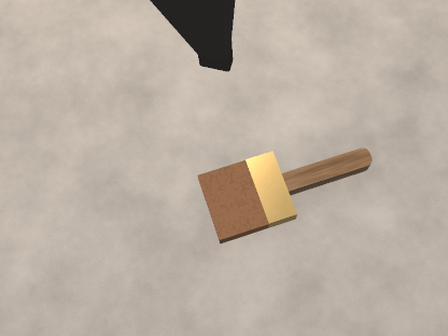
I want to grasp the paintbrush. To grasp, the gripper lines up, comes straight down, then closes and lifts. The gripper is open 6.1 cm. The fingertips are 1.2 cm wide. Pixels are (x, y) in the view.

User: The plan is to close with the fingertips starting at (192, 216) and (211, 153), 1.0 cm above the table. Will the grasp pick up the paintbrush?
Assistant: No.
